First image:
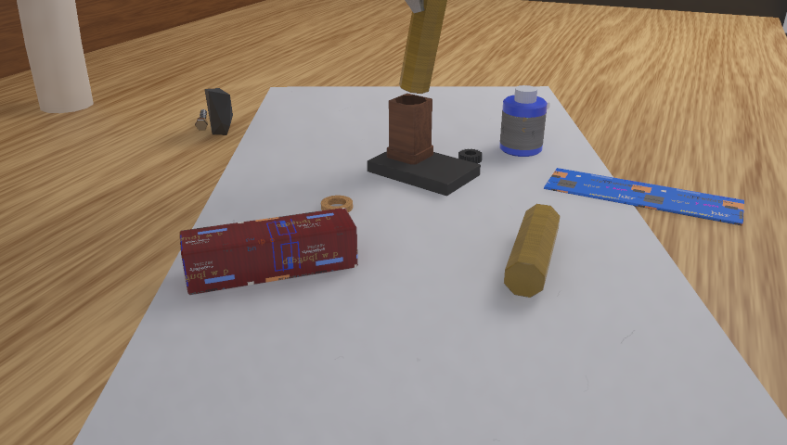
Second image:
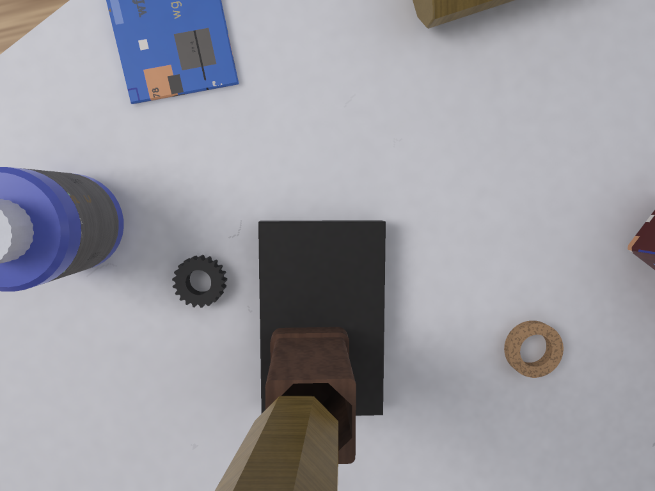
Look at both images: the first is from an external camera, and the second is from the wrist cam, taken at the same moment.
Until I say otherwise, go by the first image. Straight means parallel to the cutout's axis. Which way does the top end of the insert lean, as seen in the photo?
Right
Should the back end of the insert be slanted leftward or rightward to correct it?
It should be slanted leftward.
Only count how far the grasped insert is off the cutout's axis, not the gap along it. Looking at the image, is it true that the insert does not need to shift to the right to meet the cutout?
Yes
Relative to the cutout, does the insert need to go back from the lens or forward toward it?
Forward toward the lens, 3.8 mm.
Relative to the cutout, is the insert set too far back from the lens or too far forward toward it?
Too far back from the lens, 3.8 mm.
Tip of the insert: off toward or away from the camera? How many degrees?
Away, 2°
